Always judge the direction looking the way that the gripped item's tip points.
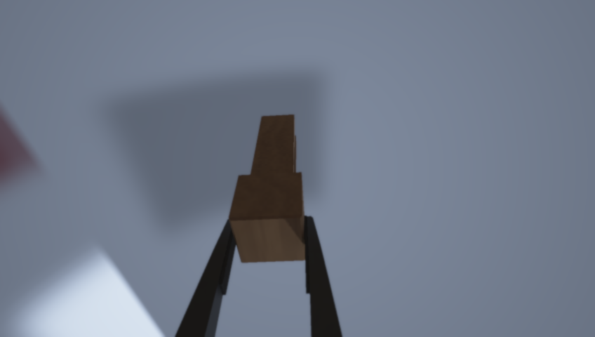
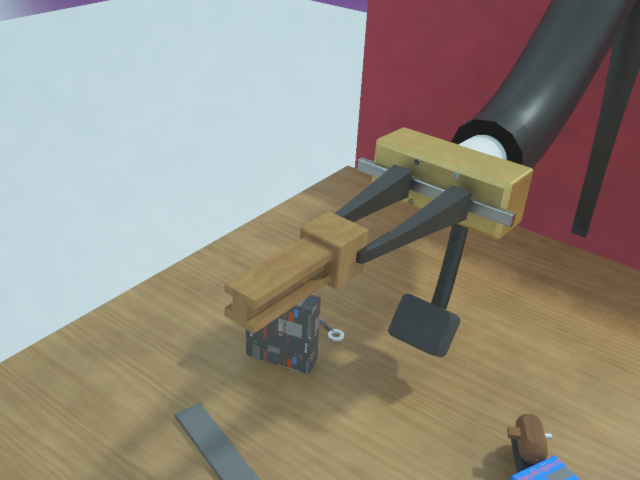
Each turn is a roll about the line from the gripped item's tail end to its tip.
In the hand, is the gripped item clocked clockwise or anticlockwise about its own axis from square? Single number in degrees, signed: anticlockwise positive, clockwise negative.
2

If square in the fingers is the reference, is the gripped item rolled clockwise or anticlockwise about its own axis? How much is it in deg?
Anticlockwise, 2 degrees

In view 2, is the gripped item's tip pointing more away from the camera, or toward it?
Toward
